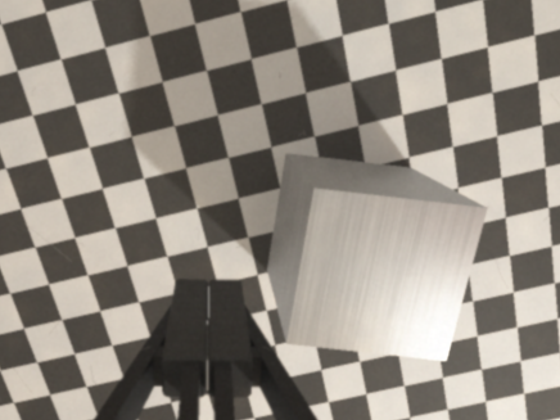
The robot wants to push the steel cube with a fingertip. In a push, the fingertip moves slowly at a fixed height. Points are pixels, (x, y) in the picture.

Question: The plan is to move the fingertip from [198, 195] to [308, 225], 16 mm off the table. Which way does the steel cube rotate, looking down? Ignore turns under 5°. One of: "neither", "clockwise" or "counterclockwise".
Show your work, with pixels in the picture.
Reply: In the picture, it goes mostly right.
The center of mass is at [356, 245]. Projected to the push's height, it's at [349, 235].
The push's line passes through the center of mass.
Pushing right, through the center of mass, slides it with almost no turn.
Answer: neither
